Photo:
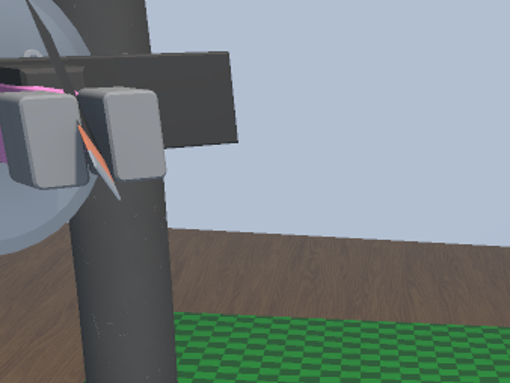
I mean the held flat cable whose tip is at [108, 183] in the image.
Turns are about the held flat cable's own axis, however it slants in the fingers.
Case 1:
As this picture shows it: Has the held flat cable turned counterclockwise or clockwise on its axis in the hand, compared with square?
Counterclockwise
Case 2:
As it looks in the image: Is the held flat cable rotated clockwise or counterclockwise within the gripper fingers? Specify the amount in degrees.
Counterclockwise, 31.8°
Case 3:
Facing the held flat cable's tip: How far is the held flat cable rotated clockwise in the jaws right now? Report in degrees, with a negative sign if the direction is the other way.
-31.8
